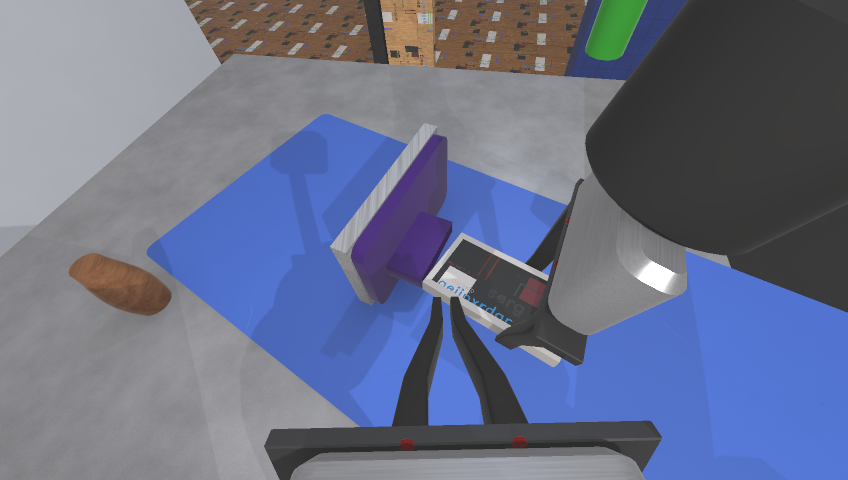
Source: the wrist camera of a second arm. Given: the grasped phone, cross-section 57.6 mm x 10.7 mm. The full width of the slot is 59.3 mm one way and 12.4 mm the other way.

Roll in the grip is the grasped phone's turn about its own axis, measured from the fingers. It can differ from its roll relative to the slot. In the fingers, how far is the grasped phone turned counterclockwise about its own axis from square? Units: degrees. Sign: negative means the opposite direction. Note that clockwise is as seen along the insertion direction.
1

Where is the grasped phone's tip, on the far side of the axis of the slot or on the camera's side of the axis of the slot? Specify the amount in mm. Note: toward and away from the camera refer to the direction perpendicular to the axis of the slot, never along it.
Can't tell exactly from this view: probably between 15 mm to the camera's side and 1 mm to the far side. I'd look again from closer, or from another side.

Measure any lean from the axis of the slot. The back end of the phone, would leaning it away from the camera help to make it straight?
Yes

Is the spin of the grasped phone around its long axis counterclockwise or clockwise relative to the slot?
clockwise

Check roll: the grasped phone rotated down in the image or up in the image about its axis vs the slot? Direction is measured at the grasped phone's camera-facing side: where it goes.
up

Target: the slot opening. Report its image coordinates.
(438, 253)

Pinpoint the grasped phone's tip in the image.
(442, 259)

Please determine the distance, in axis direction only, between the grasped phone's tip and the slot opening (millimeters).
7 mm

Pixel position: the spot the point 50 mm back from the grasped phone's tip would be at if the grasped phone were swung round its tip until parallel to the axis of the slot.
(503, 282)

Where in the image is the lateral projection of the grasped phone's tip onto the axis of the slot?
(445, 256)

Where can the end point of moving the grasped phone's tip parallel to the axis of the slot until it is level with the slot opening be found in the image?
(434, 256)
